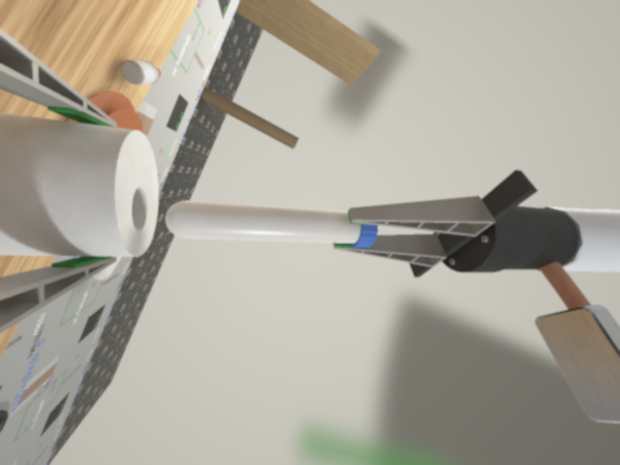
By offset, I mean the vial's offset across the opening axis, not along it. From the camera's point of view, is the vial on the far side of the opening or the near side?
The far side
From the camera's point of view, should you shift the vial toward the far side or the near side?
The near side
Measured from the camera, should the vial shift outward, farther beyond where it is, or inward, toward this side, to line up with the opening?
Inward
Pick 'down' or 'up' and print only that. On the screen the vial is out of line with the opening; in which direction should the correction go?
up
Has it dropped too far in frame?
Yes
